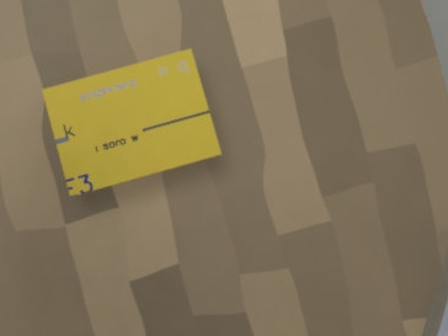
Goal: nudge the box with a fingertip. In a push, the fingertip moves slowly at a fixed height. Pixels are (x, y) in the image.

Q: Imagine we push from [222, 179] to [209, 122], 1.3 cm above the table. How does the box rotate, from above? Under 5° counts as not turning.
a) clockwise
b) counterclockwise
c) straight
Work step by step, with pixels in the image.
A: In the image, it goes mostly up.
The center of mass is at [133, 123].
The push's line passes right of the center of mass.
Pushing up, right of the center of mass, turns it counterclockwise.
Answer: b
